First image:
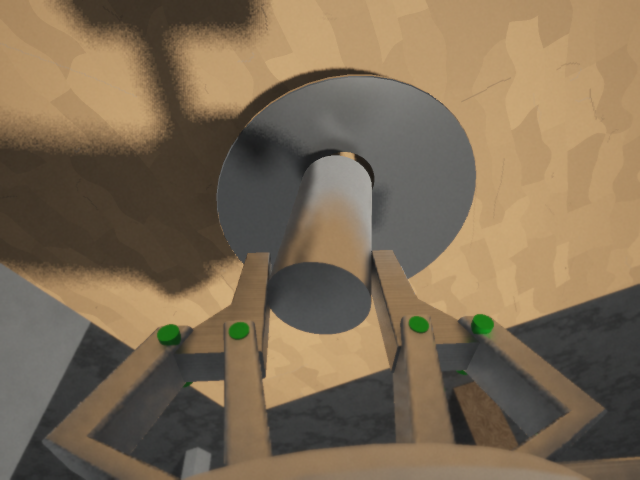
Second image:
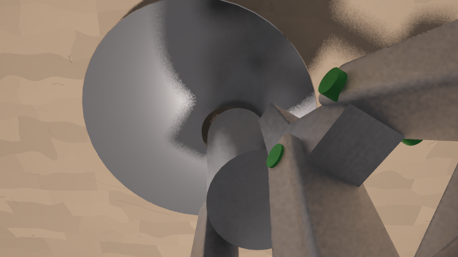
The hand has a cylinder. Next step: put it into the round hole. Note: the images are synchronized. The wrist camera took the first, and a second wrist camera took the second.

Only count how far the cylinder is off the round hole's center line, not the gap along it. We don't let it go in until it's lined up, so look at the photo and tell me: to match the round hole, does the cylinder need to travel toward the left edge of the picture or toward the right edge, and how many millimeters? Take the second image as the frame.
Toward the left edge, 3.8 mm
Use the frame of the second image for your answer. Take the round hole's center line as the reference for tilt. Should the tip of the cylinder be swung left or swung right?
It should be swung right.
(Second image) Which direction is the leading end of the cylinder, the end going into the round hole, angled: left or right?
left
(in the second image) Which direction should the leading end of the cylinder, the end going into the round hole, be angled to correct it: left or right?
right
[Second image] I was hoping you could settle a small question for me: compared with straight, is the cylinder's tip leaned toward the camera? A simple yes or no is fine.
No
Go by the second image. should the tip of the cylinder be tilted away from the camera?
no
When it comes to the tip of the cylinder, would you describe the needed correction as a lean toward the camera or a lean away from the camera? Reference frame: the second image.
Toward
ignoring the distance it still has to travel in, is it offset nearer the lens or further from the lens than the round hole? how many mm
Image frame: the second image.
nearer the lens, 1.8 mm
